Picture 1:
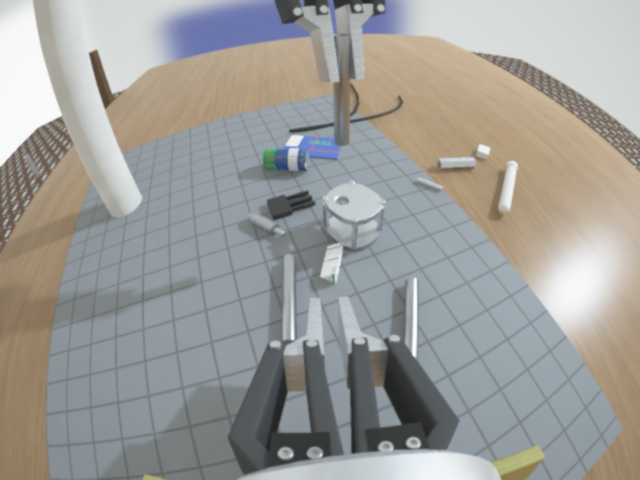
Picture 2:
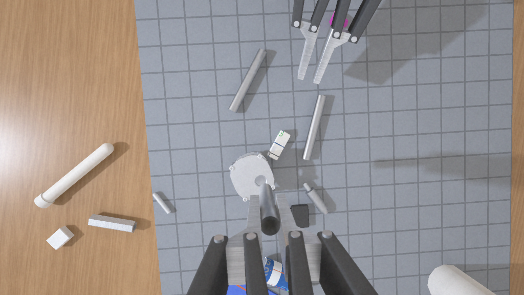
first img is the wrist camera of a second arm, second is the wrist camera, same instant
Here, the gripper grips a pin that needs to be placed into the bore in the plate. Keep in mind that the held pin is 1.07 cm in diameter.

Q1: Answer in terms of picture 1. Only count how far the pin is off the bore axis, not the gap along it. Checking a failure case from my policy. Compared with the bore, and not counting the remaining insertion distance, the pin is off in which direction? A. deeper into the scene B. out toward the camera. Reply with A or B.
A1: B

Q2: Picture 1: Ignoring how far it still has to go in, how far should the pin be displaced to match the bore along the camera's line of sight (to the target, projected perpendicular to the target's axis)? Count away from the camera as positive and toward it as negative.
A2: +5.0 mm

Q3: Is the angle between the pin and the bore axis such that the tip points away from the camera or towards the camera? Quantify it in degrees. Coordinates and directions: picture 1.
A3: towards, 1.2°
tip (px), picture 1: (341,142)
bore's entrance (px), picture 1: (342,199)
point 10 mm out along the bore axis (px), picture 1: (342,190)
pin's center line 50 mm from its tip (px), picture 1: (341,74)
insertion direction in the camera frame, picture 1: [0.05, 0.66, 0.75]
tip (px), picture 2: (265,189)
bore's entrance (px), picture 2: (260,181)
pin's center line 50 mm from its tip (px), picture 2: (268,209)
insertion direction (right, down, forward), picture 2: [-0.04, -0.07, 1.00]
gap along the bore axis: 5.76 cm
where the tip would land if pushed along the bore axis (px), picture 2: (262,176)
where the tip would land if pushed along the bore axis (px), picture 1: (342,203)

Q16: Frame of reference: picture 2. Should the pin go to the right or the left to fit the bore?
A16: It should go to the left.

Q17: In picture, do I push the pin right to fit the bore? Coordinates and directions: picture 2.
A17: No
